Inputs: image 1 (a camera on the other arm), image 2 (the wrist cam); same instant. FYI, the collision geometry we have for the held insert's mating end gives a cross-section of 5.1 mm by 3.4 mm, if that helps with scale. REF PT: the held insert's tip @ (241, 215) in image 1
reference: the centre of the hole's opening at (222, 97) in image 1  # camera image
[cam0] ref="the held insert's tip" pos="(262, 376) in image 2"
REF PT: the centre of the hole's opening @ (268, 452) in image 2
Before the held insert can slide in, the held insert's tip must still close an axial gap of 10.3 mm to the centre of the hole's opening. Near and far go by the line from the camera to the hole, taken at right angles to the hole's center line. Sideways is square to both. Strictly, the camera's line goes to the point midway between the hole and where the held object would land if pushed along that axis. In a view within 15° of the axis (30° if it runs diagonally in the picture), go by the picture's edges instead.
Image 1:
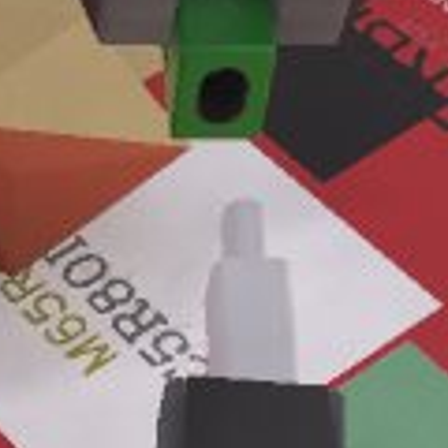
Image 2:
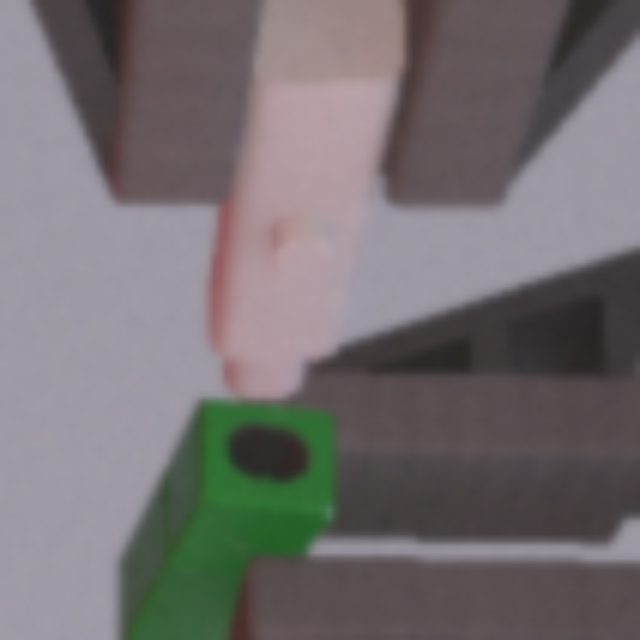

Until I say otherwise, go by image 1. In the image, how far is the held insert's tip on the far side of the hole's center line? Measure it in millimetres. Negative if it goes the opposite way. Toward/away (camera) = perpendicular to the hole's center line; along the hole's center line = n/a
3.9
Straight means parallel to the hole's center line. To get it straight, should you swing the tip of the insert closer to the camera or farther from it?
farther
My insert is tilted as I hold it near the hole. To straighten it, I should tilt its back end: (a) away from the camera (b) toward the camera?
b
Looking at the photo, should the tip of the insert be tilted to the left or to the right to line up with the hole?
To the left.
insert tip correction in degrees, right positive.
-2
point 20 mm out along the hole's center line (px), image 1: (242, 269)
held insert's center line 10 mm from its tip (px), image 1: (248, 319)
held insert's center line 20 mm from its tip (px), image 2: (300, 166)
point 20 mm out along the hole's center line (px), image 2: (370, 271)
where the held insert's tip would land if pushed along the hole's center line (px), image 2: (216, 463)
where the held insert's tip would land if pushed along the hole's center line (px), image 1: (230, 131)
